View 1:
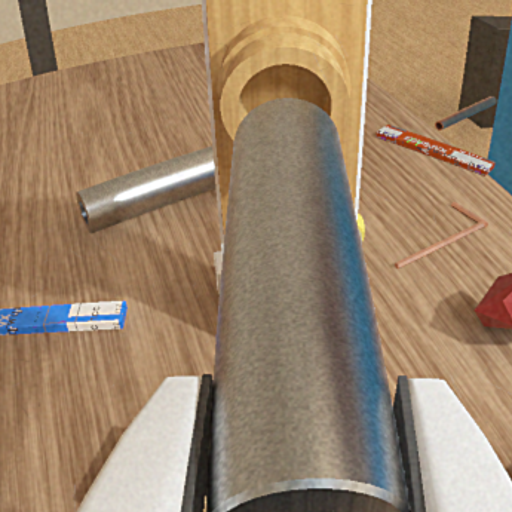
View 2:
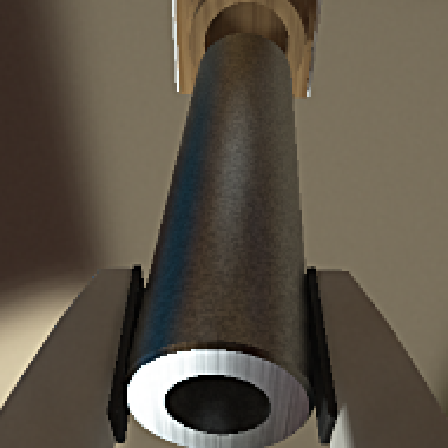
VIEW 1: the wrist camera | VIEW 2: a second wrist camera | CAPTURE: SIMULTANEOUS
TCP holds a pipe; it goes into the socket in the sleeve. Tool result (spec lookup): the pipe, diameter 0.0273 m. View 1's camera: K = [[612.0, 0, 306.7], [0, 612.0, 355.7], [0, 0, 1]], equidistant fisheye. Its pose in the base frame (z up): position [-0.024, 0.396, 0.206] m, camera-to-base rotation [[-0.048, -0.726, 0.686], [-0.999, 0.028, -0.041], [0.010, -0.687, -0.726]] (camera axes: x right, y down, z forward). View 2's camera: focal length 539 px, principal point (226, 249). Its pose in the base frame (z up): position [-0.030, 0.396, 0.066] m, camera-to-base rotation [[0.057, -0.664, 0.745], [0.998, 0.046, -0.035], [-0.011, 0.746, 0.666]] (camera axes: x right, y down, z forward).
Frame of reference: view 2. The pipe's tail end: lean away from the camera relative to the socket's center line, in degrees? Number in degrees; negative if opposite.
0
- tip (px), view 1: (286, 146)
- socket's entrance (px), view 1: (285, 107)
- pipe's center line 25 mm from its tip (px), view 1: (289, 196)
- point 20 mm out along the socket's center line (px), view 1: (286, 136)
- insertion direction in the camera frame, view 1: [-0.05, -0.73, 0.69]
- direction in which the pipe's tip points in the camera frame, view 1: [-0.05, -0.73, 0.69]
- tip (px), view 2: (244, 80)
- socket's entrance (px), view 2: (246, 46)
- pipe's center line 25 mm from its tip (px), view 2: (240, 122)
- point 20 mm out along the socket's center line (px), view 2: (244, 72)
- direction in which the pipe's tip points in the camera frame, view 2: [0.06, -0.66, 0.75]
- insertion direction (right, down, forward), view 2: [0.06, -0.66, 0.75]
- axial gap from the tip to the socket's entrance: 2.58 cm
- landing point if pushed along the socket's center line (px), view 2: (246, 46)
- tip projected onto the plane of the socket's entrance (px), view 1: (285, 107)
